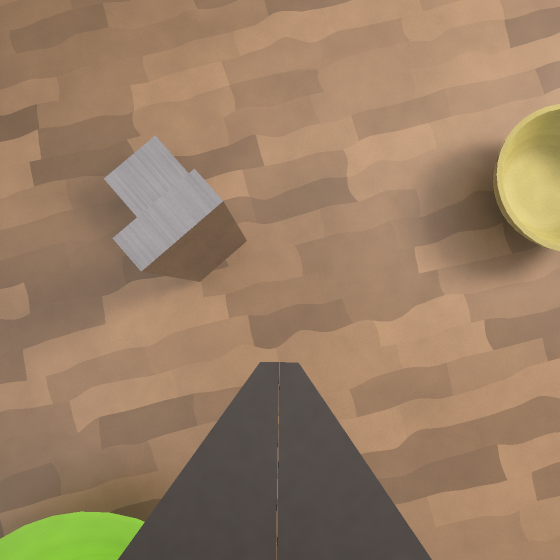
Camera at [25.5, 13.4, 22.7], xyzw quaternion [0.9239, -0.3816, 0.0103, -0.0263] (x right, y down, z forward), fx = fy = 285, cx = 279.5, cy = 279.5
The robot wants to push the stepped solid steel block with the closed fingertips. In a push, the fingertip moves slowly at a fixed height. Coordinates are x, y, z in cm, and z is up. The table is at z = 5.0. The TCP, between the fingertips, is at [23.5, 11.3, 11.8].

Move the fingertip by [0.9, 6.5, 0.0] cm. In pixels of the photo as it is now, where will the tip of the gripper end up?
[177, 233]

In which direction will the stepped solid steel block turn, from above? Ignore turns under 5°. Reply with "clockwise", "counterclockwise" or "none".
none

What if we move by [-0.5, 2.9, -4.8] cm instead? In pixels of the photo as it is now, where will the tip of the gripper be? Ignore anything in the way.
[235, 317]

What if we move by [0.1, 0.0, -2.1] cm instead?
[280, 359]
